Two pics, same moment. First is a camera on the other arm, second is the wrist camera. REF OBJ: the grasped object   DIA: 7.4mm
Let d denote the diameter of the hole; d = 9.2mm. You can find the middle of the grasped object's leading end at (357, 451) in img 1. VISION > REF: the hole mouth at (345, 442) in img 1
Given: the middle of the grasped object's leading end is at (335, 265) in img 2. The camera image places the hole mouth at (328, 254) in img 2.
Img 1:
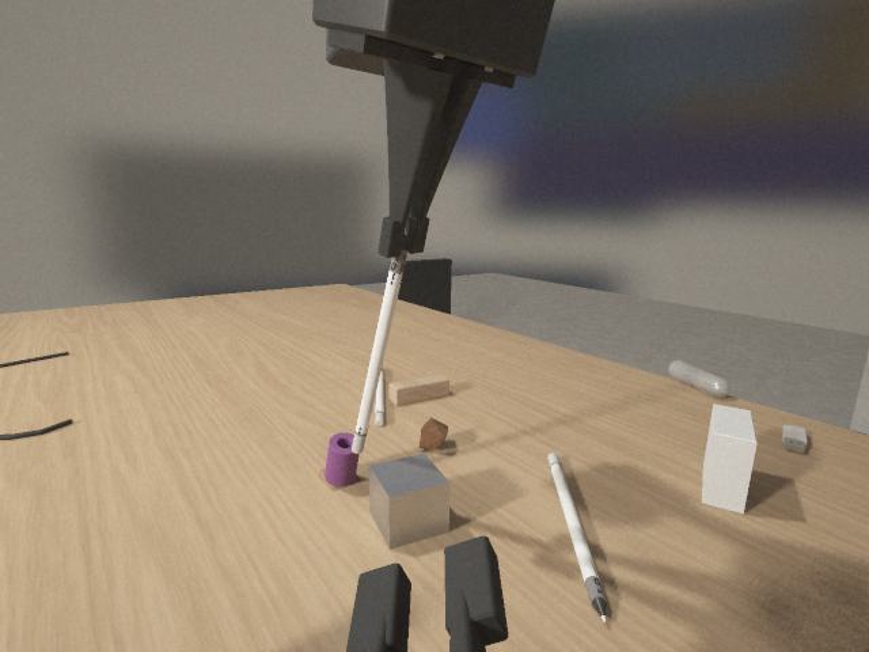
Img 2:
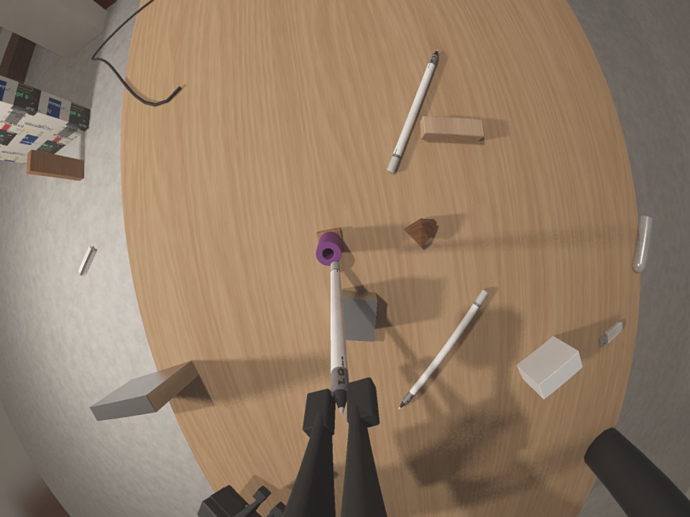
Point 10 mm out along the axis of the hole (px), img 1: (346, 430)
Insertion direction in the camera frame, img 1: [-0.19, 0.87, 0.45]
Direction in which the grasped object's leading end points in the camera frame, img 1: [-0.23, 0.88, 0.41]
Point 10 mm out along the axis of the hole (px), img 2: (327, 258)
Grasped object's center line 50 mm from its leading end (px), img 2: (336, 294)
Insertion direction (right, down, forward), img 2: [0.01, -0.37, 0.93]
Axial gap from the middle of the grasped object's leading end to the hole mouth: 0.000 m
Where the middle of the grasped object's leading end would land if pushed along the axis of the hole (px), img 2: (335, 265)
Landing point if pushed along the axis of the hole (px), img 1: (357, 451)
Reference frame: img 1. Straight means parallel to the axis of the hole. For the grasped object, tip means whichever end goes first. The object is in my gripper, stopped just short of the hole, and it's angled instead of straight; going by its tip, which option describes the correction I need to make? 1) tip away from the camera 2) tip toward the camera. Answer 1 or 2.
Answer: 1
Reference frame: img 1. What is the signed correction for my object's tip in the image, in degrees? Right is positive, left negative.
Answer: 2.5°
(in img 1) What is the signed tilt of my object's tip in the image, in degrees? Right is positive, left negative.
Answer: -2.5°
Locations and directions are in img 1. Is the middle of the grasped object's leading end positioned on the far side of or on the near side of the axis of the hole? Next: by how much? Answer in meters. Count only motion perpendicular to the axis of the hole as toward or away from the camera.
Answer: Near side, 0.007 m
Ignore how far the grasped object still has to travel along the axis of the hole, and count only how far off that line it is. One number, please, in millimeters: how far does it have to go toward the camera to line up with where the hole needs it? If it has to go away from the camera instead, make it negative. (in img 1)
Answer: -7 mm
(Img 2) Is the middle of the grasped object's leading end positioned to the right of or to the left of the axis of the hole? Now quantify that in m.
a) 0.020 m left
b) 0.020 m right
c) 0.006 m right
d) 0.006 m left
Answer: c
